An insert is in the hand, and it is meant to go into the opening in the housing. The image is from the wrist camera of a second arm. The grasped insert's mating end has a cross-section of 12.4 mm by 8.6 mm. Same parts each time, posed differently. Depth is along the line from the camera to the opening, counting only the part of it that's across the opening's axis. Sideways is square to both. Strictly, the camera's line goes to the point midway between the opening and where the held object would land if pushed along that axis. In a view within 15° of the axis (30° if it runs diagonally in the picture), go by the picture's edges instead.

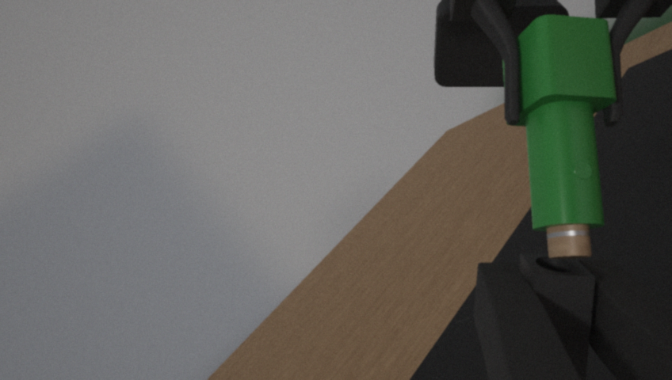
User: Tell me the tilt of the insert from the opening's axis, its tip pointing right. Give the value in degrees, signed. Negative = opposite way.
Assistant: 8
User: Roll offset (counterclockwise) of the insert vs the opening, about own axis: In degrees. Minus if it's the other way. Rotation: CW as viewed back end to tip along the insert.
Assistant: 16
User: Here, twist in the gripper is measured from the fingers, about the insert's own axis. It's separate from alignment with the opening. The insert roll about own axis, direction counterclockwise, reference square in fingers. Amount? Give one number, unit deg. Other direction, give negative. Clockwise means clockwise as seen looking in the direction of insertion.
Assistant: 15
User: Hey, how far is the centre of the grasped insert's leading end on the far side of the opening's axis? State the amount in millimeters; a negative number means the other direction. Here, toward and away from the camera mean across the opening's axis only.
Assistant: -0.2
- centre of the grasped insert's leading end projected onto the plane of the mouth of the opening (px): [568, 266]

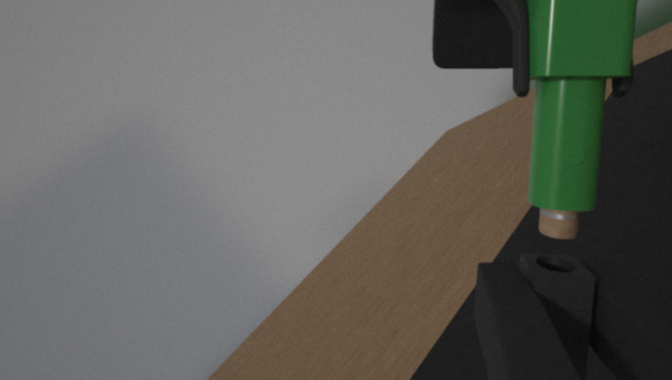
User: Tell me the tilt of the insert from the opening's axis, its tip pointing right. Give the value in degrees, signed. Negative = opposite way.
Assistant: 0
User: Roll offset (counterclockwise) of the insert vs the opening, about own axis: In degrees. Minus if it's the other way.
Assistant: 0
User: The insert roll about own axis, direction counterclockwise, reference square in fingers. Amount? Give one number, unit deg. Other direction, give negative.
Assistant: 0
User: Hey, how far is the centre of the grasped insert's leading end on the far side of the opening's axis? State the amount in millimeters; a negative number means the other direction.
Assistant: 0.0
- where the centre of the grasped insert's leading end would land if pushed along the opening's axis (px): [555, 264]

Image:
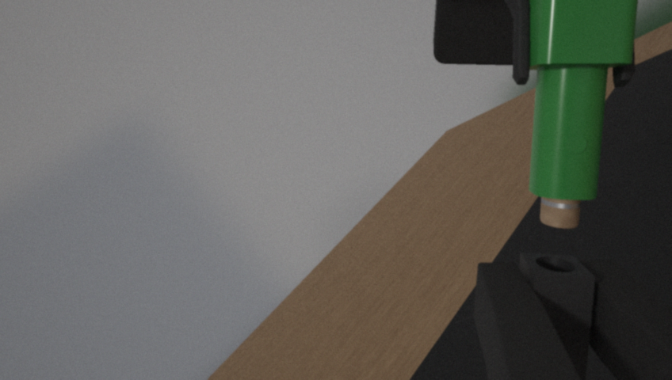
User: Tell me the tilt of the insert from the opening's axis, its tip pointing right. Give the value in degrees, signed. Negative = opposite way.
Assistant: 0
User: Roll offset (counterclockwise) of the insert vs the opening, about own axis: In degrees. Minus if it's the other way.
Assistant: 0
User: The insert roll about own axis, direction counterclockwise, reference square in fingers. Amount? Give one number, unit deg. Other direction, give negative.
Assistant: 0
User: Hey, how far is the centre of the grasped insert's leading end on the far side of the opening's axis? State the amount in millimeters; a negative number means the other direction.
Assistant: 0.1
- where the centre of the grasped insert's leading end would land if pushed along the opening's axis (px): [555, 264]

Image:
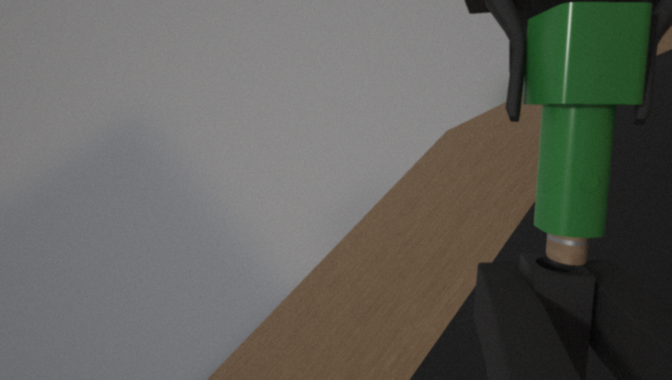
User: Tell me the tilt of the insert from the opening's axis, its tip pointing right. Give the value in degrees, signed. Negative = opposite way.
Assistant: 0
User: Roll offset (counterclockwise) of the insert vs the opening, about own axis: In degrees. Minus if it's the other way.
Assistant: 8
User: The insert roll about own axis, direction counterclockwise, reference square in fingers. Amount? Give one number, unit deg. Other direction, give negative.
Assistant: 26
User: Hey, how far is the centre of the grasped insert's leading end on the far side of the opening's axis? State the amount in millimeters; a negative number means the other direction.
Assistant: -0.2
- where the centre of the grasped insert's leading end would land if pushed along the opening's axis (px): [565, 265]

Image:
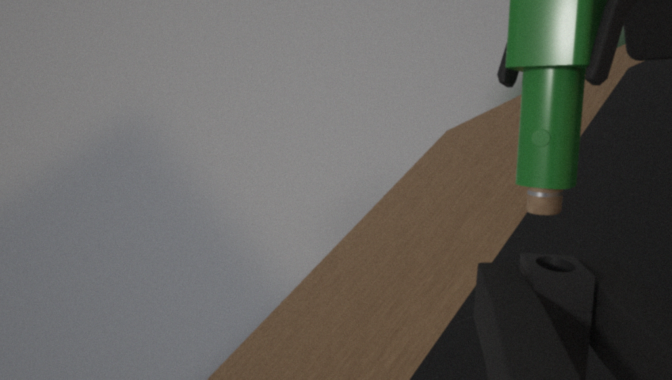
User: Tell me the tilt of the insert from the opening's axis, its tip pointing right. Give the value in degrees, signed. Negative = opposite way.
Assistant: 0
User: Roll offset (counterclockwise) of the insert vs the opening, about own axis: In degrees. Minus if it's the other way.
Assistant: -27
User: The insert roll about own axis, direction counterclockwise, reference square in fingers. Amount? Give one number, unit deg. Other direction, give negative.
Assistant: 20
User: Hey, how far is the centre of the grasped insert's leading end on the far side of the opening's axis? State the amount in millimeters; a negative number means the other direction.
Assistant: 11.9
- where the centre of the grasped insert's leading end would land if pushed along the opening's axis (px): [540, 250]

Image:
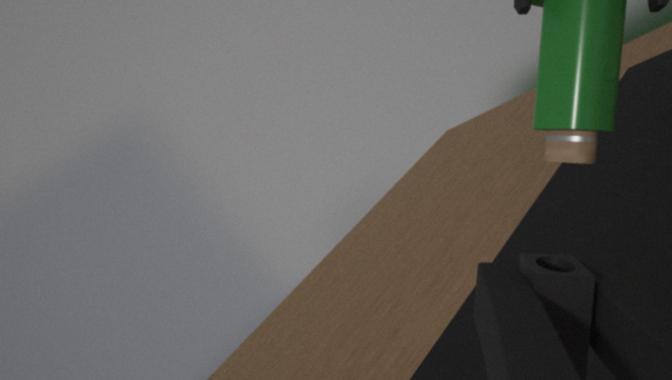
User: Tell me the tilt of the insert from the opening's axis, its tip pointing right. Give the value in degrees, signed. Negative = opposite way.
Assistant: -1
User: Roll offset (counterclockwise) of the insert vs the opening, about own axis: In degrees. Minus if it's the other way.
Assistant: 32
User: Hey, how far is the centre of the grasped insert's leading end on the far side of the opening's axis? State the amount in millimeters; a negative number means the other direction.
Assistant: -5.9
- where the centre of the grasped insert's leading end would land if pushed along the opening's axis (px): [559, 271]

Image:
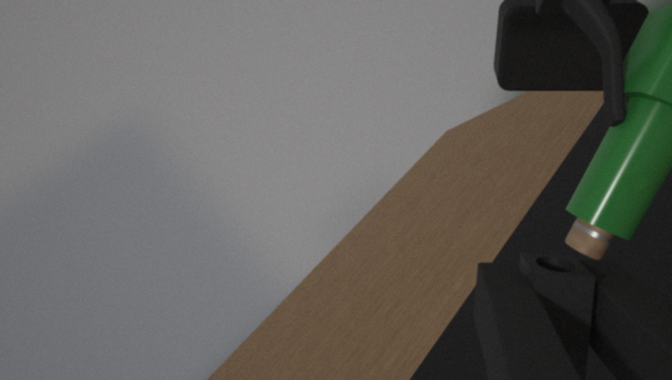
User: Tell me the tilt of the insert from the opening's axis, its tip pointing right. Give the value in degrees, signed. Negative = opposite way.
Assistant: -21
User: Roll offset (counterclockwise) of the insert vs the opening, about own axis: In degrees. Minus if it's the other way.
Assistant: 0
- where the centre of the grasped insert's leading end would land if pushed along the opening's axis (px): [580, 265]

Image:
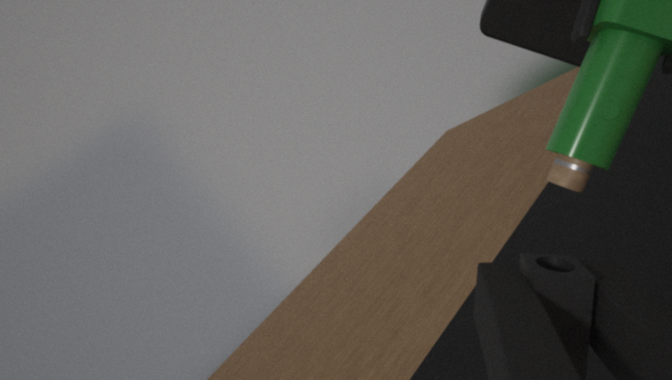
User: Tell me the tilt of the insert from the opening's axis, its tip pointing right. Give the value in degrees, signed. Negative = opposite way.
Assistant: -18
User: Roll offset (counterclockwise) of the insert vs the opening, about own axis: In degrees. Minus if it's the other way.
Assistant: 0
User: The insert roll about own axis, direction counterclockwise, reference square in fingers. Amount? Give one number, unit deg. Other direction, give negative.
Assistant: 0
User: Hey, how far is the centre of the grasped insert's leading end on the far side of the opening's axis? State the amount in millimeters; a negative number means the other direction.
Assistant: 5.4
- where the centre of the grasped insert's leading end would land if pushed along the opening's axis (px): [557, 258]
